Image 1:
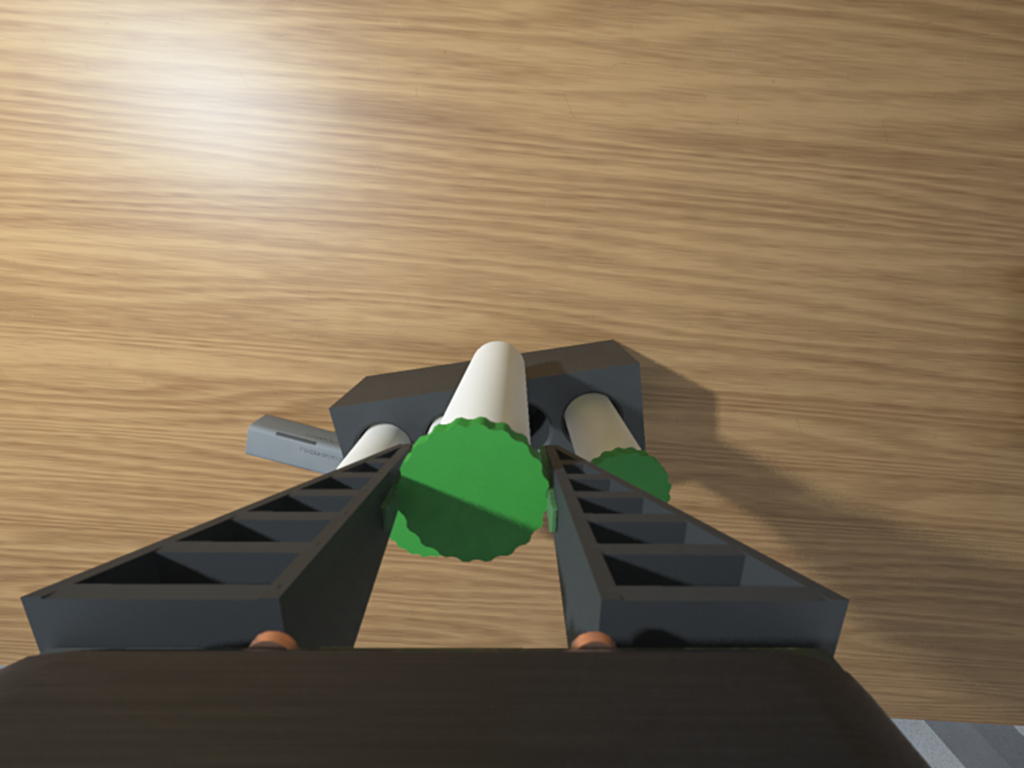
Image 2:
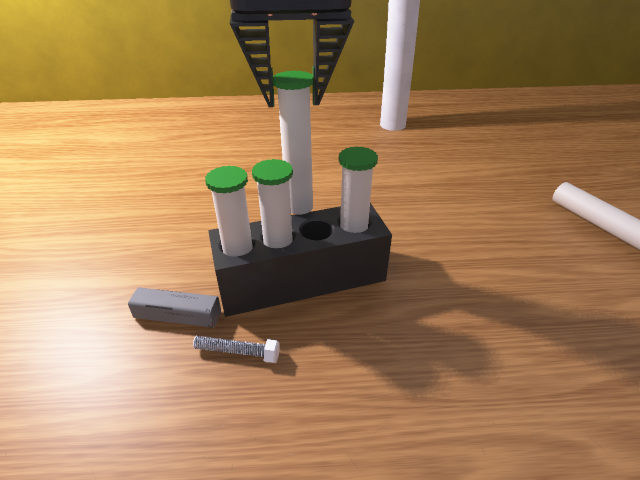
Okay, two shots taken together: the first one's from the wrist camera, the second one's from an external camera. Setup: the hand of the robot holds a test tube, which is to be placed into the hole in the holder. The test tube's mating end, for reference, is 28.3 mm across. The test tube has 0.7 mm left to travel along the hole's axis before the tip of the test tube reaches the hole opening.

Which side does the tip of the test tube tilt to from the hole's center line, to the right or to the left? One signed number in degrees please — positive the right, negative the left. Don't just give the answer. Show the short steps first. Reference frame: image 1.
Tip at [498, 367]
50 mm back along its center line: [493, 393]
If it were straight, that would be at [494, 397]
The difference has a component of 1.2 px to the left
At about 2.37 px/mm, that's 1.2 / 2.37 = 0.5 mm
Its back end leans asin(0.5 / 50) = 1° that way, so its tip points to the right
Final answer: 1

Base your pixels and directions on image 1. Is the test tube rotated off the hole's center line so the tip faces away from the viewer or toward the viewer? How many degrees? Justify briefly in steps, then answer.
If it were straight, the test tube would be seen about 15° from end-on
It's seen about 13° from end-on
Its back end leans 15 - 13 = 2° toward the viewer, so its tip points away from the viewer
Final answer: Away, 2°

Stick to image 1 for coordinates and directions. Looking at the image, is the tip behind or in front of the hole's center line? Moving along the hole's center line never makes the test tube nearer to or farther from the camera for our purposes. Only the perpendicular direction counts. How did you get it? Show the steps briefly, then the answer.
Image 1: tip at [498, 367], hole at [521, 431]
Image 2: tip at [299, 207], hole at [316, 228]
Let g be the gap along the axis, d the offset away from image 1's camera, and s the offset to the right in image 1
s ≈ -13.7 mm
In image 1 it looks -34.4 mm out along the axis: 0.4 g + 0.92 d + 0.06 s = -34.4
In image 2 it looks 22.5 mm out along the axis: 0.78 g - 0.62 d + 0.07 s = 22.5
Solving: g = 0.8 mm, d = -36.8 mm
Final answer: In front
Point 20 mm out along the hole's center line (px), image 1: [522, 446]
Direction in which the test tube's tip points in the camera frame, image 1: [0.01, -0.26, 0.97]
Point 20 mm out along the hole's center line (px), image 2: [316, 212]
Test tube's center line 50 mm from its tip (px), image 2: [297, 165]
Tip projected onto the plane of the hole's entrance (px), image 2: [299, 208]
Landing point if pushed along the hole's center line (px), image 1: [498, 366]
